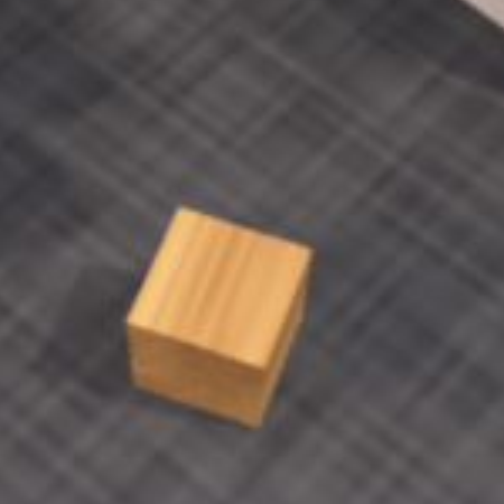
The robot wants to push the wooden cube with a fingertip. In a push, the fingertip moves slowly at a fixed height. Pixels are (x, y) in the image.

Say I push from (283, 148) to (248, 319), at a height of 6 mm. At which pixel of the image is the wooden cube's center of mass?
(219, 319)

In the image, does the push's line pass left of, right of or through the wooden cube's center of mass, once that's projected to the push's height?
Right of it

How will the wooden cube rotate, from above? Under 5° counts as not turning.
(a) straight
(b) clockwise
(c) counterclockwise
b
